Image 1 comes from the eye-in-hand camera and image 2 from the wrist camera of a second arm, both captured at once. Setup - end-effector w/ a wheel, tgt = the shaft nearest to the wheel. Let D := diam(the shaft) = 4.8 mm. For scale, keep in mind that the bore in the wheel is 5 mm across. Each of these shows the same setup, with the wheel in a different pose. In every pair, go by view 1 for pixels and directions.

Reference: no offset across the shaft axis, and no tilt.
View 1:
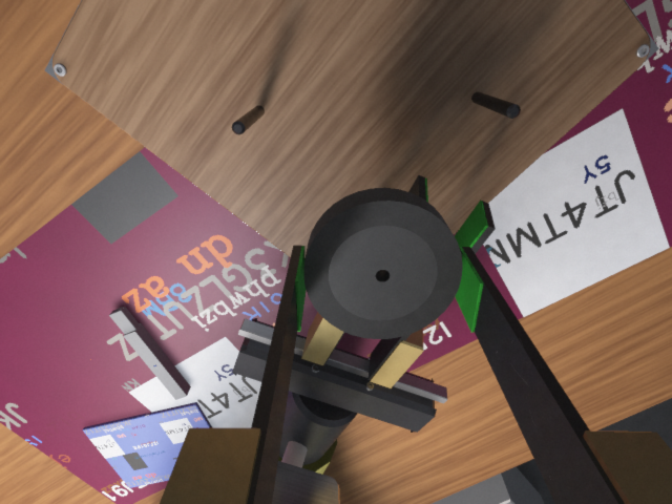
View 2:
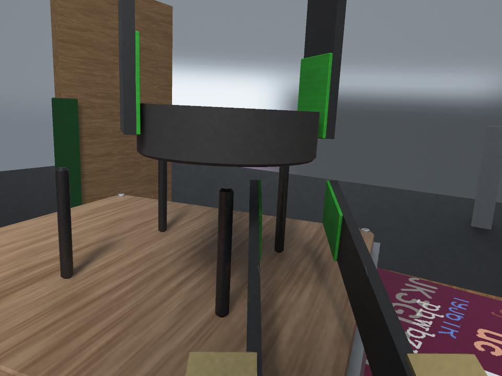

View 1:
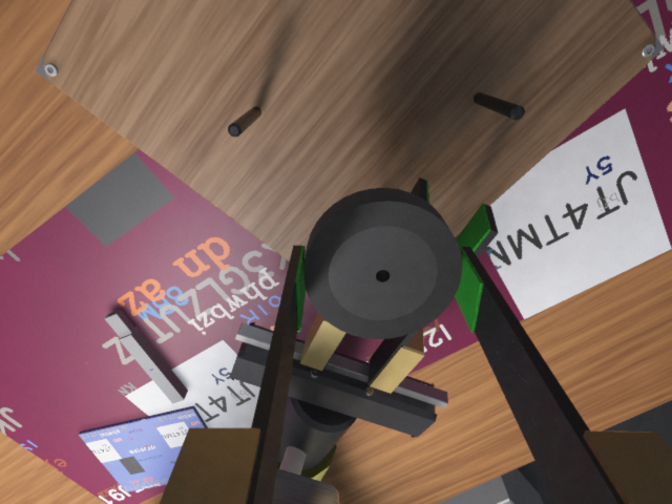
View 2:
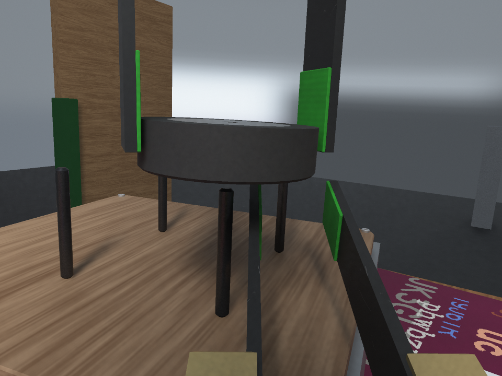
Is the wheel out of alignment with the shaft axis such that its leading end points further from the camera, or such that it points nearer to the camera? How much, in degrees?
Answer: 0°
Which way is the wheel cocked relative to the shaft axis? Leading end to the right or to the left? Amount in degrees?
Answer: 0°
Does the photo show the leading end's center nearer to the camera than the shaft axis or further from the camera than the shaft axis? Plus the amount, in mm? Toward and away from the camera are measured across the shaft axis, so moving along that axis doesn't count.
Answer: 0.0 mm
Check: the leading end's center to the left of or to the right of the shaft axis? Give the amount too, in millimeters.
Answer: right, 0.1 mm
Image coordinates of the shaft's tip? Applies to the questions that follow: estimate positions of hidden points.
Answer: (377,249)

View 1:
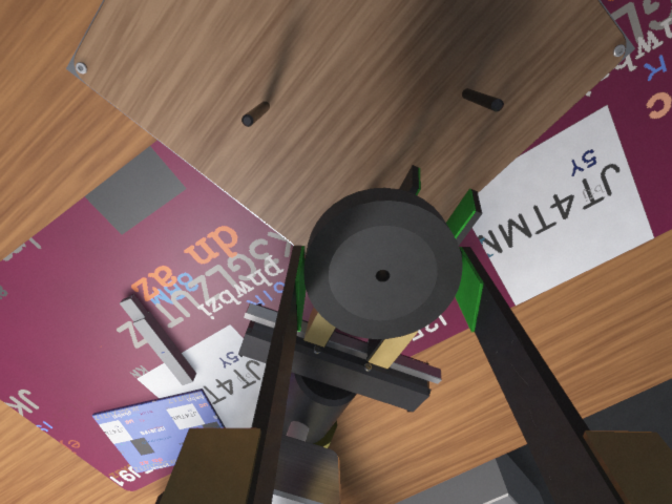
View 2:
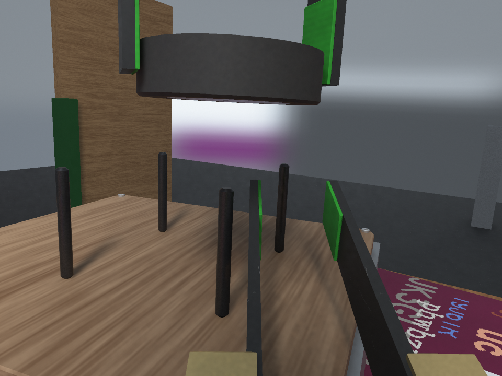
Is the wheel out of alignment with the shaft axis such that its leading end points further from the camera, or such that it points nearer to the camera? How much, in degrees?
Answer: 0°
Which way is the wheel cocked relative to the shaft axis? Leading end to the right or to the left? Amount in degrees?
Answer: 0°
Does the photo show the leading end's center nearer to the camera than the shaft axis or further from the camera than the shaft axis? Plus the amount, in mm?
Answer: 0.0 mm
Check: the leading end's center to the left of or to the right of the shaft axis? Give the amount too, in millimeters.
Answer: 0.0 mm
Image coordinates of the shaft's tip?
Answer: (373,228)

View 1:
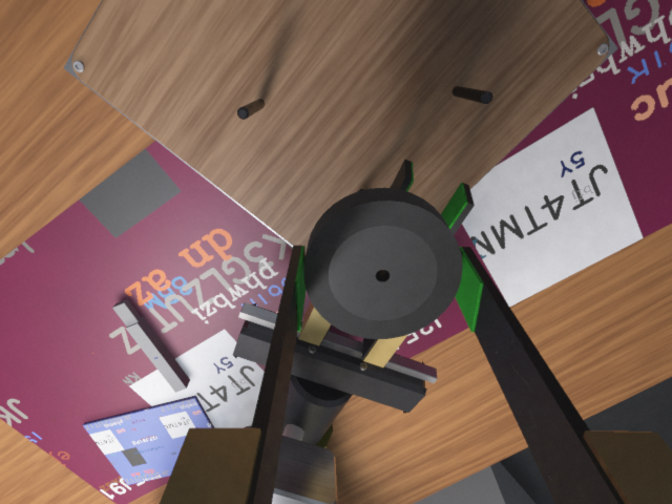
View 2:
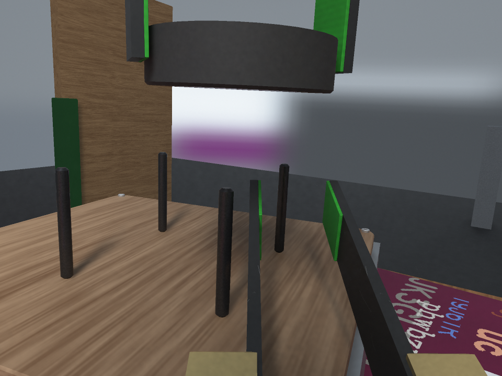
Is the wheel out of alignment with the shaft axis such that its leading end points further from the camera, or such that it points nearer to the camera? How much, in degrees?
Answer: nearer, 2°
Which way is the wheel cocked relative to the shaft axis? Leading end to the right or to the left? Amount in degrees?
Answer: right, 1°
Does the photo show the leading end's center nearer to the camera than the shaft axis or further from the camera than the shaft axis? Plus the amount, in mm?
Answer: further, 3.7 mm
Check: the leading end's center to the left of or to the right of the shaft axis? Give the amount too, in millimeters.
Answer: right, 1.1 mm
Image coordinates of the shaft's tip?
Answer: (367,221)

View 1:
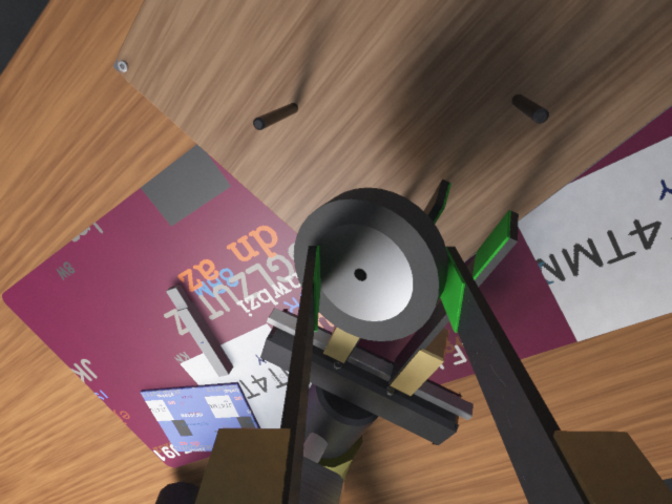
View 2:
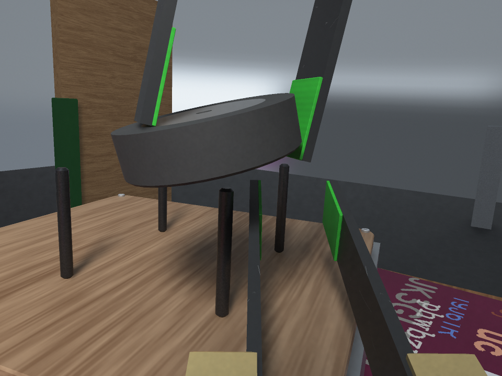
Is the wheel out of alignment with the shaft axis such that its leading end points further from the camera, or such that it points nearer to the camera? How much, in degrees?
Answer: nearer, 3°
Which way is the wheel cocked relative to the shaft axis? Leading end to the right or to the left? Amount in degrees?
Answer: right, 15°
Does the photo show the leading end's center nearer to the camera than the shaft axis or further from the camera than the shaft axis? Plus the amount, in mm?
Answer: further, 0.8 mm
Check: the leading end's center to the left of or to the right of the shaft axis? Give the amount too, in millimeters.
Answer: left, 4.2 mm
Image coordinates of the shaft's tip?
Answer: (389,247)
